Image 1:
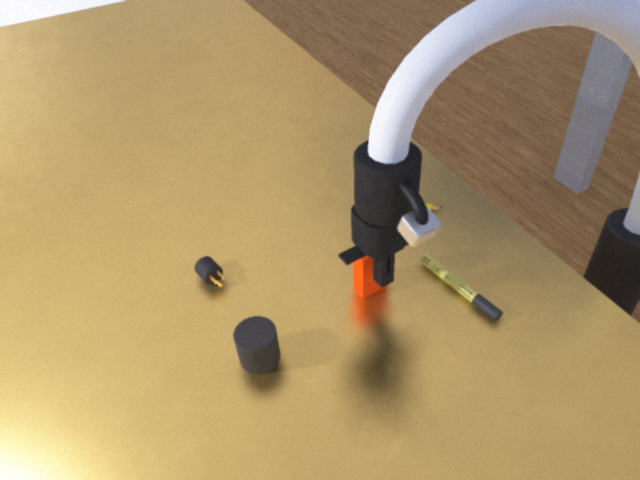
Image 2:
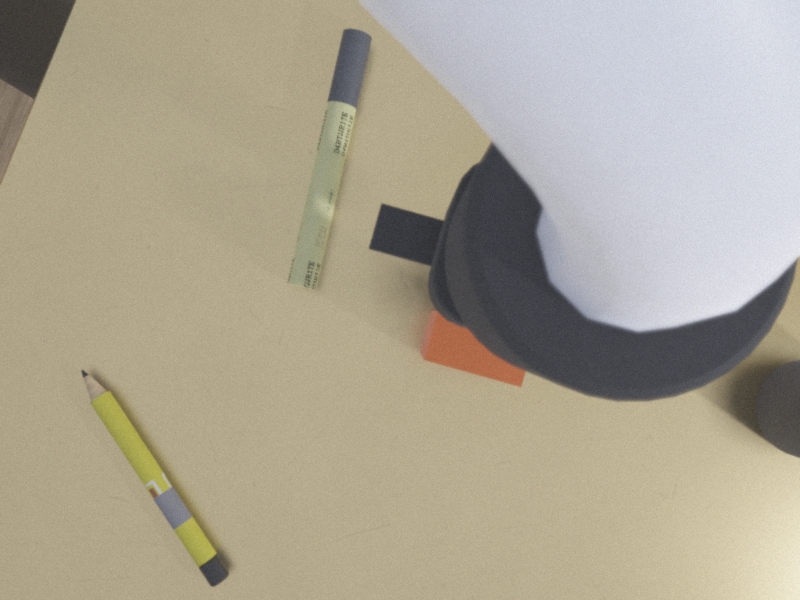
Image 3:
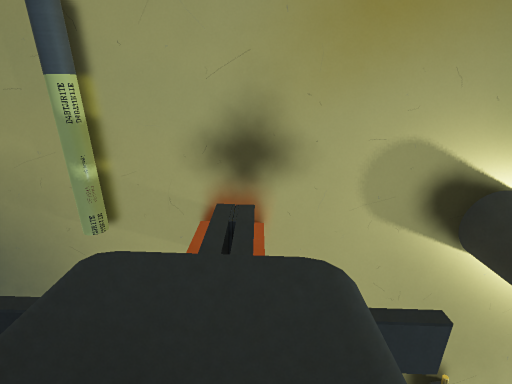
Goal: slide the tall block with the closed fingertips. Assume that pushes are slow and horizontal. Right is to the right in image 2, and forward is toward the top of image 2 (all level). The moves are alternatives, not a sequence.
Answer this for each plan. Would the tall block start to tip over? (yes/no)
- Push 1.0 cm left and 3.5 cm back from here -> yes
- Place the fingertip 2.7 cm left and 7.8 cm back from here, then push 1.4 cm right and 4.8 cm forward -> yes
